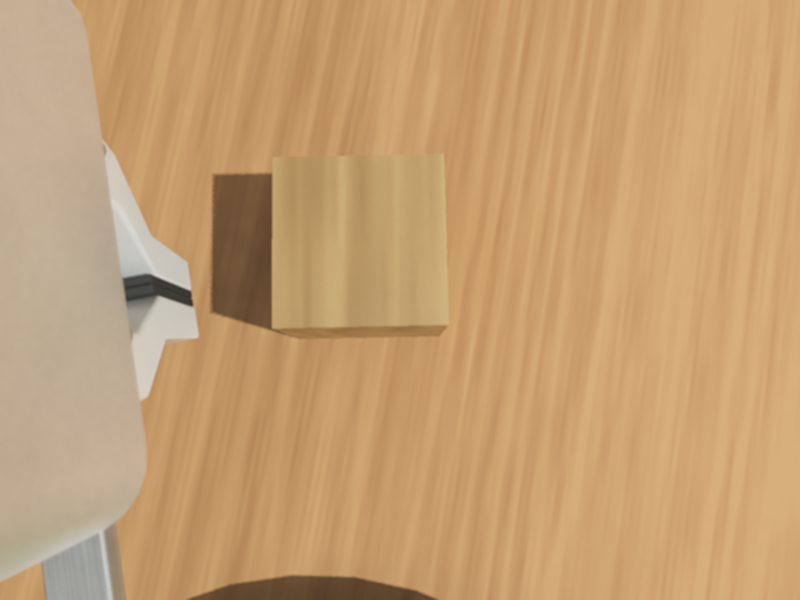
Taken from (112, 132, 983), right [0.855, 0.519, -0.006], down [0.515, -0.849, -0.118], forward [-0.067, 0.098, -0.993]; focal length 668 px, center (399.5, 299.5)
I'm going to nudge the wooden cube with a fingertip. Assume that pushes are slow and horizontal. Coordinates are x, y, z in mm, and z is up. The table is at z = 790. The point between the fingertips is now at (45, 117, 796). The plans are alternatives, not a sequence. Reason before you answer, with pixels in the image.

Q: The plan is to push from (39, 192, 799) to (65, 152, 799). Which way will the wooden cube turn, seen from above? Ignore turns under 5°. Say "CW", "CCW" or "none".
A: Center of mass: (364, 255)
Path: (294, 71) to (295, 231)
Looking along the push, its line passes 20 mm right of the center of mass.
Pushing on the right turns it counterclockwise.
Answer: CCW

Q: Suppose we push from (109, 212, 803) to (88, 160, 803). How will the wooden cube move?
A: Center of mass: (364, 255)
Path: (541, 128) to (379, 246)
Looking along the push, its line passes 1 mm right of the center of mass.
The fingertip meets that side 35° from head-on, so it slides along it, and the force ends up right of the center of mass.
That turns it counterclockwise.
Answer: It slides, and turns counterclockwise by about 10° (seen from above).

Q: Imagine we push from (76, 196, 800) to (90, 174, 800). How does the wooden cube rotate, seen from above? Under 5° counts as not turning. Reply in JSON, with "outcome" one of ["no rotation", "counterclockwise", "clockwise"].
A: Center of mass: (364, 255)
Path: (411, 121) to (413, 208)
Looking along the push, its line passes 13 mm left of the center of mass.
Pushing on the left turns it clockwise.
Answer: {"outcome": "clockwise"}

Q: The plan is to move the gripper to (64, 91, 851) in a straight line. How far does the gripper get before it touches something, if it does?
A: Path of the gripper's tip: (174, 302) to (83, 431)
Height above the table: 6 mm to 61 mm
Nothing is in the way.
Answer: All the way

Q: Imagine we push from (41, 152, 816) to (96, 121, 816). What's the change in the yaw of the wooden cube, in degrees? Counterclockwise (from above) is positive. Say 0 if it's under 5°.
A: Center of mass: (364, 255)
Path: (207, 171) to (323, 385)
Looking along the push, its line passes 25 mm right of the center of mass.
Pushing on the right turns it counterclockwise.
Answer: 24

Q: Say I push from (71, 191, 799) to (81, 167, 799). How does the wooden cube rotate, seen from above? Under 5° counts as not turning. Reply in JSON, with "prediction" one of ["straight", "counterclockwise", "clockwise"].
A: Center of mass: (364, 255)
Path: (388, 128) to (373, 217)
The line of the push goes through the center of mass.
That leaves almost no lever to turn it.
Answer: {"prediction": "straight"}

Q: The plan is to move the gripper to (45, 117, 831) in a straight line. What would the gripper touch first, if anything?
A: Path of the gripper's tip: (174, 302) to (122, 284)
Height above the table: 6 mm to 41 mm
Nothing is in the way.
Answer: Nothing
